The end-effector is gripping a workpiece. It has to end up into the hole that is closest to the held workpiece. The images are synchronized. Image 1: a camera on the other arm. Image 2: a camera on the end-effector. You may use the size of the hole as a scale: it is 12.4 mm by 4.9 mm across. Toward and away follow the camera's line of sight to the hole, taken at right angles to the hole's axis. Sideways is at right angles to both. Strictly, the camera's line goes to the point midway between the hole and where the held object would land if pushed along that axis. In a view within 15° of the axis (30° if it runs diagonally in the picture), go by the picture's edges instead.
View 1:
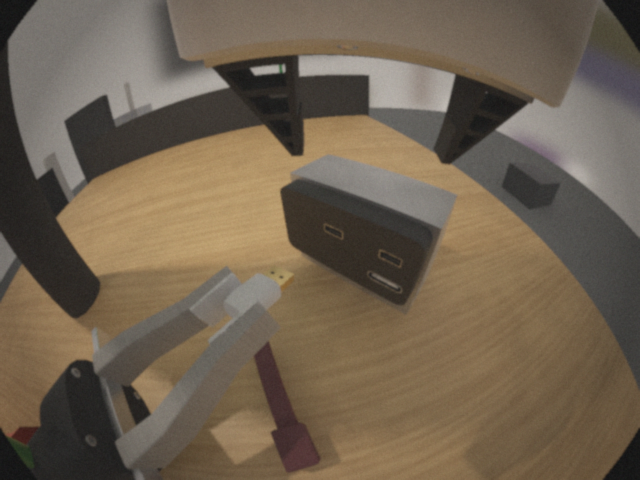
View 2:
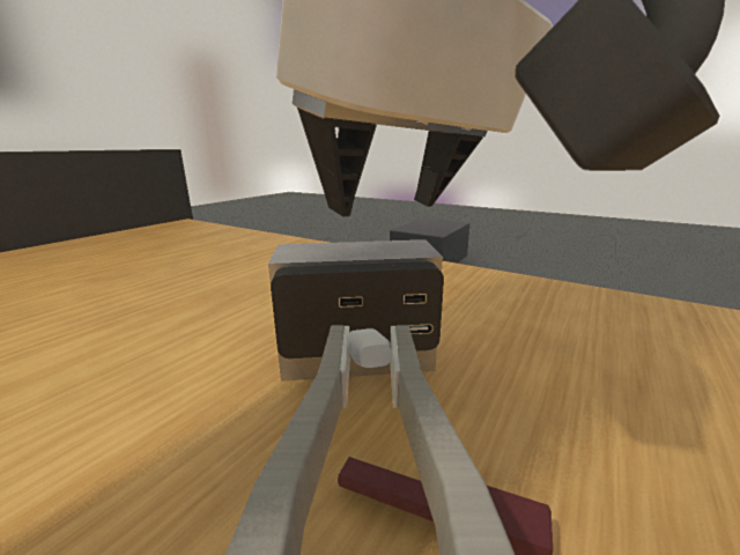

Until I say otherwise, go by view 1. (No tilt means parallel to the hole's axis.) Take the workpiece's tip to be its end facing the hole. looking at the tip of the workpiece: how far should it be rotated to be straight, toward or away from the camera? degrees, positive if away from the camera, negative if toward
-18°
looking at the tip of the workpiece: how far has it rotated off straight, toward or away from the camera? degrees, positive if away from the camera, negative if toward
+18°
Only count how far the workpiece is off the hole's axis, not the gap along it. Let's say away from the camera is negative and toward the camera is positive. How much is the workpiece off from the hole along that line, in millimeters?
+1.5 mm
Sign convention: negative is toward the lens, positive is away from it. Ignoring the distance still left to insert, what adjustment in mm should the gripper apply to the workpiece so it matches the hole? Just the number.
1.5
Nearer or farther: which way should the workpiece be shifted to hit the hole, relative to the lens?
Farther
